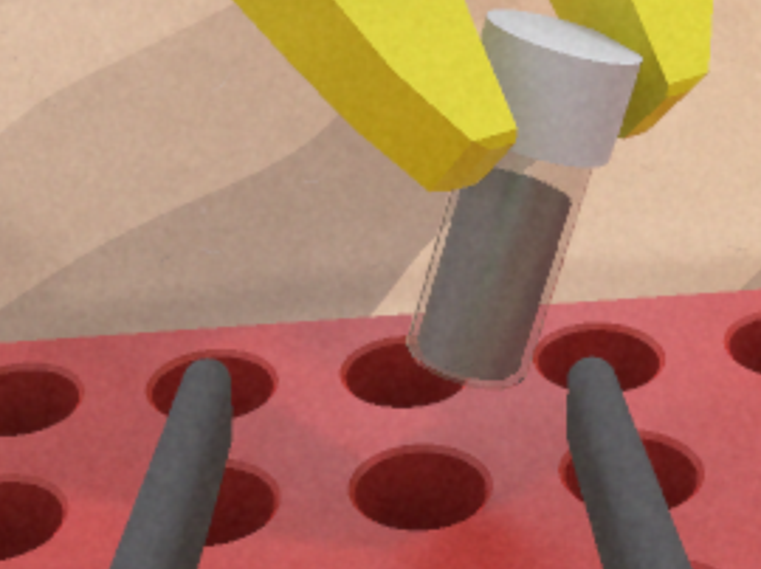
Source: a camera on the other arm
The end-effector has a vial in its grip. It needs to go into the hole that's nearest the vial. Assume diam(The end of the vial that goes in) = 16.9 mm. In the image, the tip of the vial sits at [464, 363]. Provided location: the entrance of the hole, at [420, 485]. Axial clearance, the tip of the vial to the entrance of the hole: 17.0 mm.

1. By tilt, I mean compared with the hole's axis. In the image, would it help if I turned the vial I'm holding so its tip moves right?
Yes
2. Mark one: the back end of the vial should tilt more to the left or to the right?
left
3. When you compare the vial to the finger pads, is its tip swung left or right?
left
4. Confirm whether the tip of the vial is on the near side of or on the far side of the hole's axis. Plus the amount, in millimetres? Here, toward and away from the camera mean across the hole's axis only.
far side, 4.2 mm
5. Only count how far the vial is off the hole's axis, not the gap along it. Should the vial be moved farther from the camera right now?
No
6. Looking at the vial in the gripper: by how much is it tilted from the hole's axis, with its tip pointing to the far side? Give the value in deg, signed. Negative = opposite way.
-10
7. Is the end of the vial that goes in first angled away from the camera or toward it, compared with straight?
toward
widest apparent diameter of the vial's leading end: 112 px
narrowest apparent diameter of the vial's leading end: 41 px
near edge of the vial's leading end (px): [469, 386]
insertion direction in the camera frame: [0.05, 0.83, 0.56]
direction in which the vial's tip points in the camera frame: [-0.25, 0.88, 0.39]
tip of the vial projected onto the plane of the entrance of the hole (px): [467, 466]
